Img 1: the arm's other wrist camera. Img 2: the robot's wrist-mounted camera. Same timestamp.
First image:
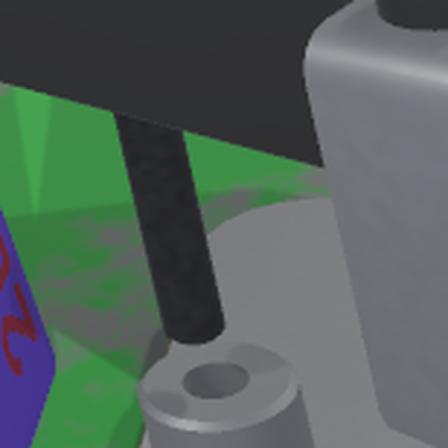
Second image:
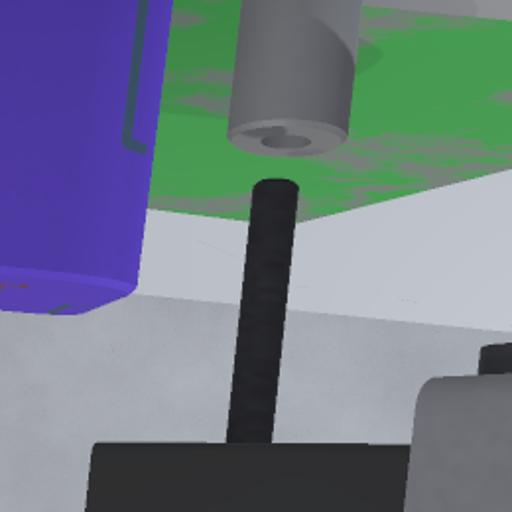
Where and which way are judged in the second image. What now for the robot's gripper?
It's lined up and straight, so push it straight in.
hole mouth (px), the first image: (215, 380)
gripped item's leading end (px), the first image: (195, 332)
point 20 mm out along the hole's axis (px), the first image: (140, 77)
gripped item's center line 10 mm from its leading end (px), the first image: (161, 181)
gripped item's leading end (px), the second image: (276, 183)
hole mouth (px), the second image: (285, 142)
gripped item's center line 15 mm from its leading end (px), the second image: (256, 370)
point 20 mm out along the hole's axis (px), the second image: (258, 393)
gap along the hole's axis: 3.2 mm
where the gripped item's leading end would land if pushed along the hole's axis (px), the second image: (280, 143)
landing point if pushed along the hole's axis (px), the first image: (207, 378)
